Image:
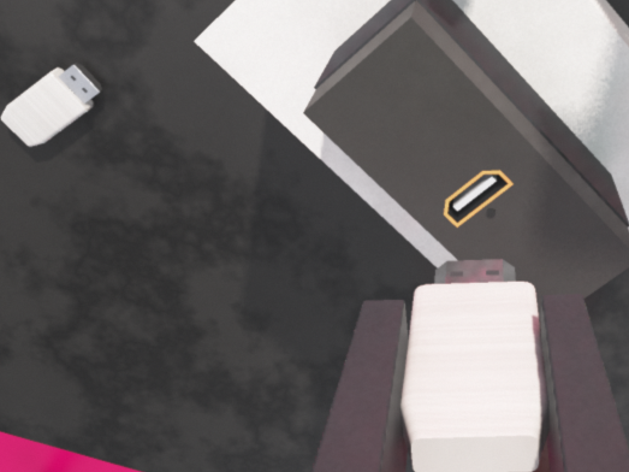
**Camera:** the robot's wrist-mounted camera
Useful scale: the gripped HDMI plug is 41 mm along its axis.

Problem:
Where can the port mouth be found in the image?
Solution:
x=474, y=195
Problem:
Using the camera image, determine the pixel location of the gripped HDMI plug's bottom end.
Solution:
x=475, y=269
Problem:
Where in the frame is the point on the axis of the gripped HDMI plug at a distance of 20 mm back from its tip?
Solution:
x=475, y=346
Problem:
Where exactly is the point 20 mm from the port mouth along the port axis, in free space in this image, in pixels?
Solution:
x=474, y=247
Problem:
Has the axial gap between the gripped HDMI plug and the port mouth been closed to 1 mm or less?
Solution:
no
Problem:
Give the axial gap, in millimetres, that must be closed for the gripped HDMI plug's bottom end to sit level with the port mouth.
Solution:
29.7 mm
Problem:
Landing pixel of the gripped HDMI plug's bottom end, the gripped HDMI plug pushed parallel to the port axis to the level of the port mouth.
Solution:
x=475, y=189
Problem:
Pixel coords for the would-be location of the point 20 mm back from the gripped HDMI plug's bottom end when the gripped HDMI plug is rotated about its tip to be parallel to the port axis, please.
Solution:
x=475, y=346
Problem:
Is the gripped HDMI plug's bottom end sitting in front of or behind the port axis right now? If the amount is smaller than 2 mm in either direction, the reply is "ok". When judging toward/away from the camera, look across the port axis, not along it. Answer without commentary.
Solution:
ok
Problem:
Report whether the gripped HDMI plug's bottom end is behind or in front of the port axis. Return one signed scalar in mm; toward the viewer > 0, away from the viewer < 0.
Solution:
1.5
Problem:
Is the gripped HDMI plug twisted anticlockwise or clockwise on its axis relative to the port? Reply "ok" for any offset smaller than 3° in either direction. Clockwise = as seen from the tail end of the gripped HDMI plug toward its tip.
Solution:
clockwise
